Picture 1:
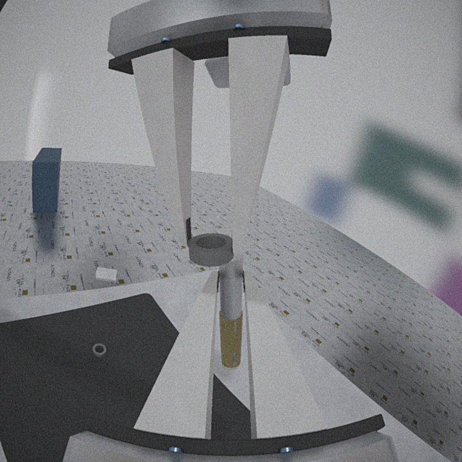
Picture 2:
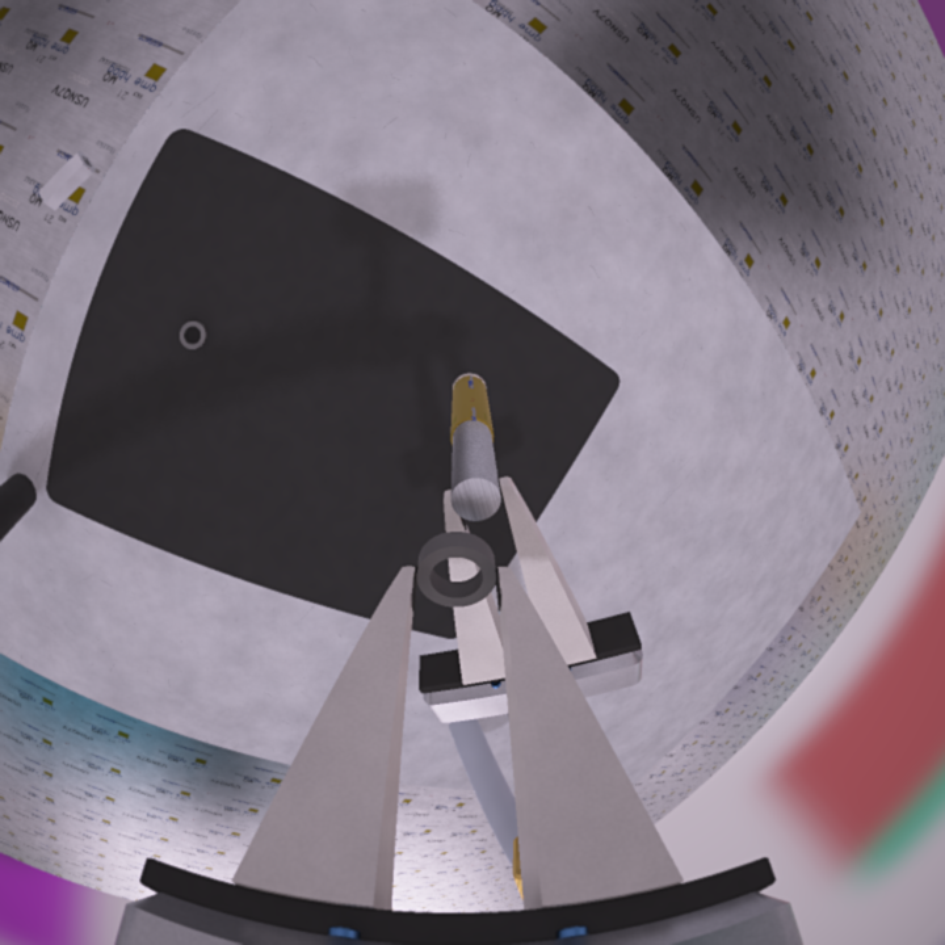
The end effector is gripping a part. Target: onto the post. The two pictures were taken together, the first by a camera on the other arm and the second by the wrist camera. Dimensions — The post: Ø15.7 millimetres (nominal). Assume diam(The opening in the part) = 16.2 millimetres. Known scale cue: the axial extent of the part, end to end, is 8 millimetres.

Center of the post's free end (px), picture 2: x=475, y=500
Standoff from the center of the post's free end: 8 mm
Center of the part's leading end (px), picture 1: x=211, y=255
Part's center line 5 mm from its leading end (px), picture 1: x=211, y=247
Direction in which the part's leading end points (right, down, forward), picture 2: [-0.03, -0.45, 0.89]
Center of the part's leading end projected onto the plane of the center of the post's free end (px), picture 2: x=456, y=546
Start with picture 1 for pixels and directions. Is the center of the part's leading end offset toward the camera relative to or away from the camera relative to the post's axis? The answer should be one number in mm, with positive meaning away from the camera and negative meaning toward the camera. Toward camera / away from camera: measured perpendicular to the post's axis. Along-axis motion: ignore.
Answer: -15
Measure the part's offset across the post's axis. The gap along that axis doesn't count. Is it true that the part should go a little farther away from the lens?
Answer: Yes
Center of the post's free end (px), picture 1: x=230, y=254
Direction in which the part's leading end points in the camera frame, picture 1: [-0.01, 0.93, 0.38]
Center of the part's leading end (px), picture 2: x=456, y=562
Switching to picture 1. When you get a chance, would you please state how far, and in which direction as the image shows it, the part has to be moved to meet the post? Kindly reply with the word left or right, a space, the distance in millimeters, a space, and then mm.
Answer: right 11 mm
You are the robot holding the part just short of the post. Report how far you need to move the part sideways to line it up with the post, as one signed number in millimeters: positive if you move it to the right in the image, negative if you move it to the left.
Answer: +11 mm
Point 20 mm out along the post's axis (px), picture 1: x=230, y=224
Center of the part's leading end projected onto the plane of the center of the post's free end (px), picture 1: x=212, y=268
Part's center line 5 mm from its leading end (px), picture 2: x=456, y=572
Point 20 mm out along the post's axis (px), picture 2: x=477, y=537
